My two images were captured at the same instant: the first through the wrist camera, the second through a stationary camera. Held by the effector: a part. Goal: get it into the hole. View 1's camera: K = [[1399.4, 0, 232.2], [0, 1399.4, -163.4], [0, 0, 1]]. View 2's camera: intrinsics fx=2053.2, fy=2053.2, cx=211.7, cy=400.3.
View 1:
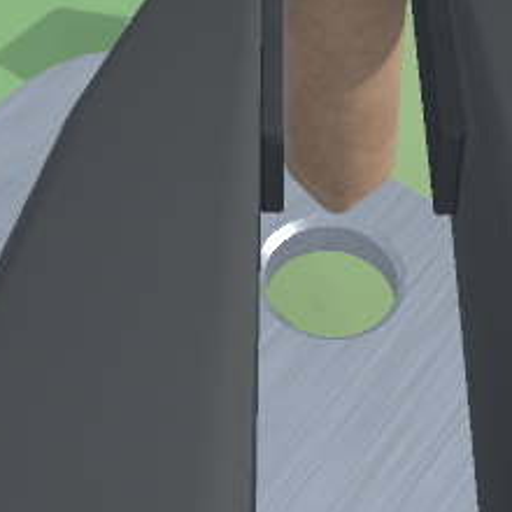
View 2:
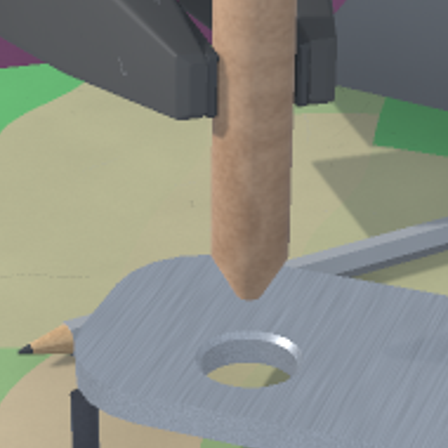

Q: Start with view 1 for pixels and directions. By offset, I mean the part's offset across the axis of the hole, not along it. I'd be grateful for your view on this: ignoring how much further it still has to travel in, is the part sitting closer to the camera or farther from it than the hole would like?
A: farther
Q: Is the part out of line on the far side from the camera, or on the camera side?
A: On the far side from the camera, 1 mm.
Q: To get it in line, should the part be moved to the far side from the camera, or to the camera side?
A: To the camera side, 1 mm.
